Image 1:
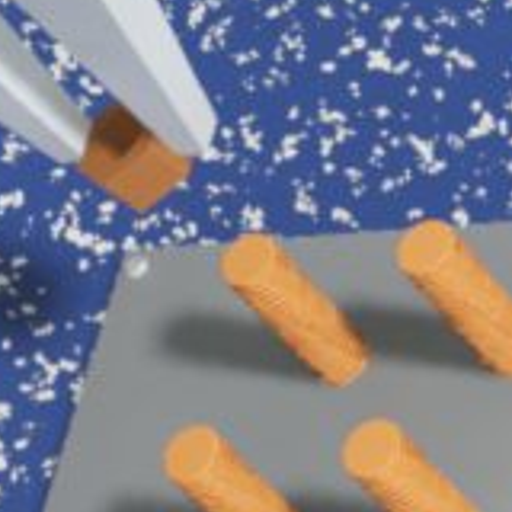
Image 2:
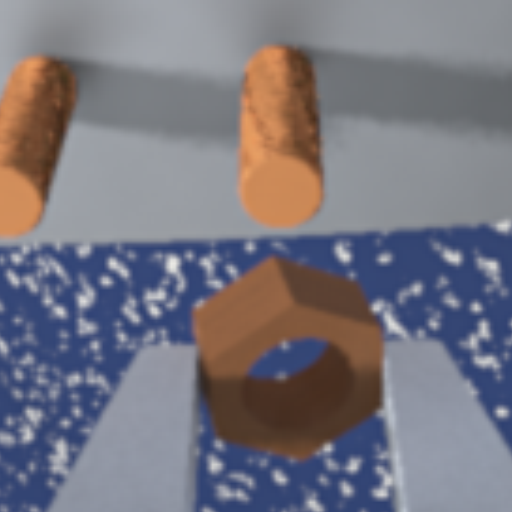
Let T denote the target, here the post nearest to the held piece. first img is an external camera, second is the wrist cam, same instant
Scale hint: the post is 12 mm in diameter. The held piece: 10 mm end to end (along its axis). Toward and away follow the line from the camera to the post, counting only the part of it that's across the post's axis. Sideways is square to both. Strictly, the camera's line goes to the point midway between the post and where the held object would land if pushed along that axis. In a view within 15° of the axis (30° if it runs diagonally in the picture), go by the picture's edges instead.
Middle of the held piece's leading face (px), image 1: x=159, y=162
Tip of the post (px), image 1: x=246, y=258
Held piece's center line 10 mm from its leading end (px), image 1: x=121, y=133
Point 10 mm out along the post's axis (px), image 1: x=220, y=230
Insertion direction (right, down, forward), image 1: [0.49, 0.52, 0.69]
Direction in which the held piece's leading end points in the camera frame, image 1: [0.66, 0.51, 0.55]
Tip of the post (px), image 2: x=281, y=193
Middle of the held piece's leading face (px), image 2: x=277, y=333
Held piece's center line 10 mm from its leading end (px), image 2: x=298, y=384
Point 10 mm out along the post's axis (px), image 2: x=282, y=231
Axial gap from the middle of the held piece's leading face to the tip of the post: 33 mm
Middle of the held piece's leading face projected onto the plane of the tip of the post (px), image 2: x=276, y=193
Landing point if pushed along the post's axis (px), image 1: x=249, y=258
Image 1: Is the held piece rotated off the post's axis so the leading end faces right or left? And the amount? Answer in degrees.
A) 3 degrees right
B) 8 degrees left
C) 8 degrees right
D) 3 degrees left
C
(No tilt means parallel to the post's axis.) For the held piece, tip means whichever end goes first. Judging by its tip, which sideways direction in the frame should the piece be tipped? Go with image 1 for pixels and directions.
Left
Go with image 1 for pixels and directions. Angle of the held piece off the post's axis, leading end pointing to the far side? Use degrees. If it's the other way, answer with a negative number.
-10
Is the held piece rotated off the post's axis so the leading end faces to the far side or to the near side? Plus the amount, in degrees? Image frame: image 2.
0 degrees
